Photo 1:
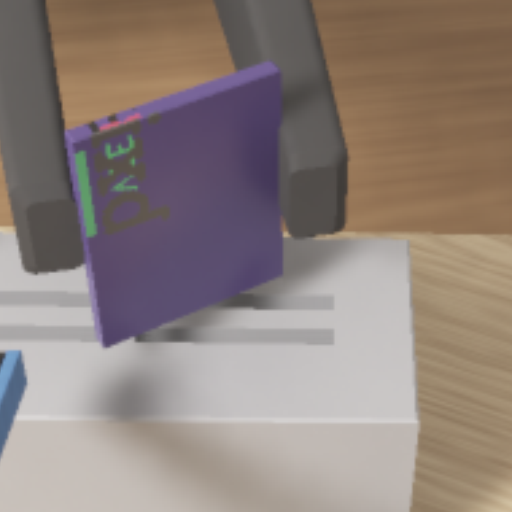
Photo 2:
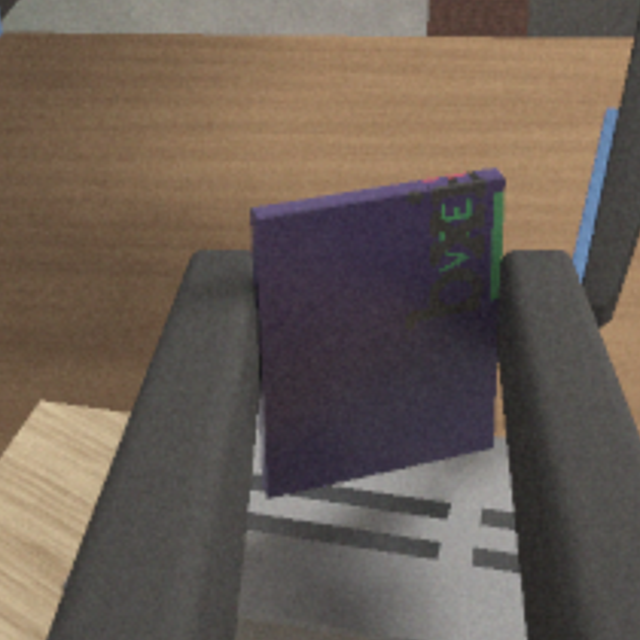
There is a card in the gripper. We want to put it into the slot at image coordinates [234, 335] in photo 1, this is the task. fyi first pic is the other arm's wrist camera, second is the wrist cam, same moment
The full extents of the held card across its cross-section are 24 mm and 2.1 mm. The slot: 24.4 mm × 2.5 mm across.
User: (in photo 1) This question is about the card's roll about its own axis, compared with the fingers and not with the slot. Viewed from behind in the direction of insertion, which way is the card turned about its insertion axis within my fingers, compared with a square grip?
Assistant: Anticlockwise
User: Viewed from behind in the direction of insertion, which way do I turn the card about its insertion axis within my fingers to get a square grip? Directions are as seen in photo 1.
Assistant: Clockwise
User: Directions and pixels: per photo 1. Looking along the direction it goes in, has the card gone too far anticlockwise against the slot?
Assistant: Yes
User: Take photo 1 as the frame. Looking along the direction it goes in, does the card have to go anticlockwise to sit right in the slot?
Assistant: No
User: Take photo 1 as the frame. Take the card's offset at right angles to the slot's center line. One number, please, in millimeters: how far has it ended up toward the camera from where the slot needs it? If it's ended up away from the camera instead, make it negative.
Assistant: -0.9 mm
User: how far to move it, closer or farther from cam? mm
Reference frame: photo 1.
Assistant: closer, 0.9 mm
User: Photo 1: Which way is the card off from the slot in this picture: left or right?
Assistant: left
